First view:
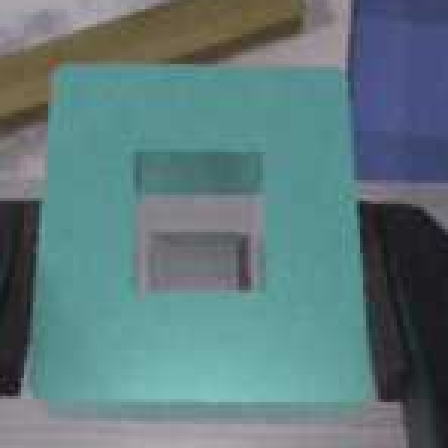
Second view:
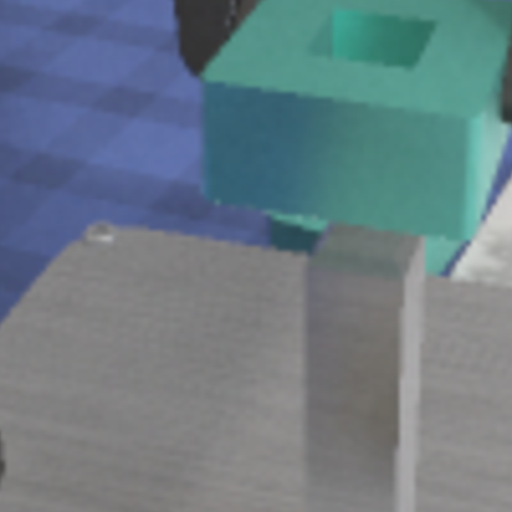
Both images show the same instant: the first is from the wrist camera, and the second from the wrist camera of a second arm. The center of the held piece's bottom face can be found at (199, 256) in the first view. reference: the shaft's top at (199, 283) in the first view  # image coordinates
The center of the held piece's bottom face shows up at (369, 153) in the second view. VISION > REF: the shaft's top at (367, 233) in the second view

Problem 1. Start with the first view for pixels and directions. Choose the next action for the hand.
It's lined up and straight, so push it straight on.
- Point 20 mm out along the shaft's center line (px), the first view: (199, 239)
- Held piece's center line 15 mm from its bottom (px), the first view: (199, 219)
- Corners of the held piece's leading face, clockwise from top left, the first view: (67, 114), (332, 115), (353, 424), (44, 420)
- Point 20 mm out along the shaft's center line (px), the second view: (371, 86)
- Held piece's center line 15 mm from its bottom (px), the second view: (372, 38)
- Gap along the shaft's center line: 11.3 mm
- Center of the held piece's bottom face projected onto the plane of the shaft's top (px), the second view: (367, 235)
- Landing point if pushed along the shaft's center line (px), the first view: (198, 280)
